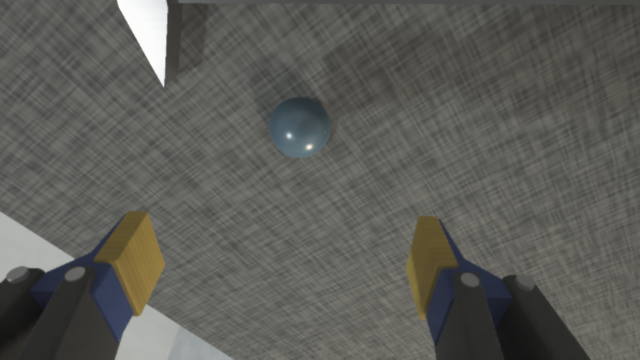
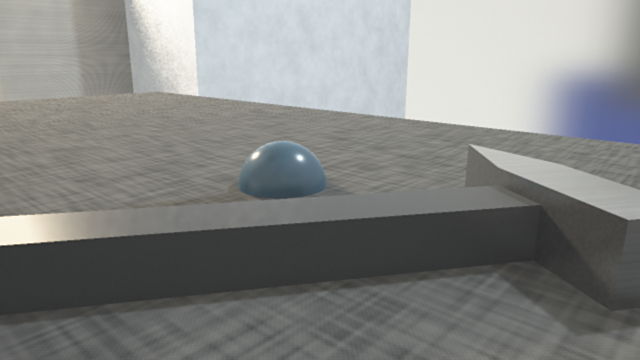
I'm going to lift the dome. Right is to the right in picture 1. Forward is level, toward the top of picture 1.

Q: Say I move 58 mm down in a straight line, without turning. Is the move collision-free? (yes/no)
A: yes
